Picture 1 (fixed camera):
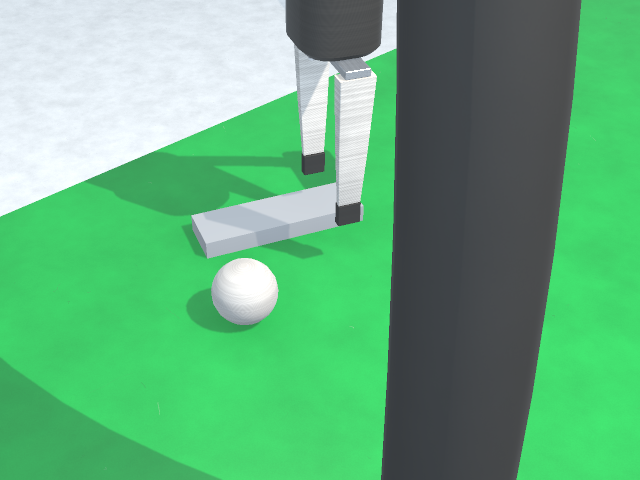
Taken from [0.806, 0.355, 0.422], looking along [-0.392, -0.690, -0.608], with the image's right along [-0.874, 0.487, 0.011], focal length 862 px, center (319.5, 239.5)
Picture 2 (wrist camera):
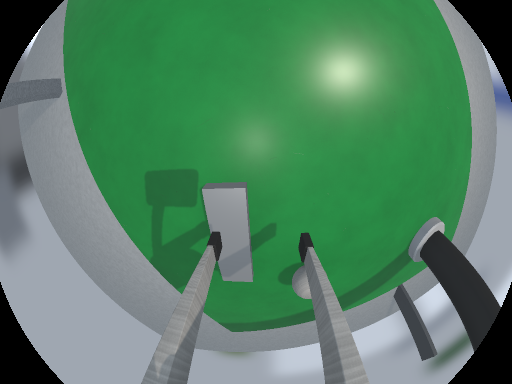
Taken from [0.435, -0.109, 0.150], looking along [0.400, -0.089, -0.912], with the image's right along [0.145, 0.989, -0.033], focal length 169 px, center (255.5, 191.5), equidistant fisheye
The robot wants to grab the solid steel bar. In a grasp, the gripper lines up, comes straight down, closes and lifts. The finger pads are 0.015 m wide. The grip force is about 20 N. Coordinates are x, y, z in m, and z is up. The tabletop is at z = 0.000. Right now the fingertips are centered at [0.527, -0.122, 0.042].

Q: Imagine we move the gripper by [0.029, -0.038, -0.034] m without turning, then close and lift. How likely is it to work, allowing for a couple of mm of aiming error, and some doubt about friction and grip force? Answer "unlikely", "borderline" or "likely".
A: likely

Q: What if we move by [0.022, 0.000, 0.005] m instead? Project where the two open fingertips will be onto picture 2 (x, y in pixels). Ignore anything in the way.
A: [226, 261] and [300, 262]

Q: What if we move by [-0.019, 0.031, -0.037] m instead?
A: [255, 196] and [322, 197]
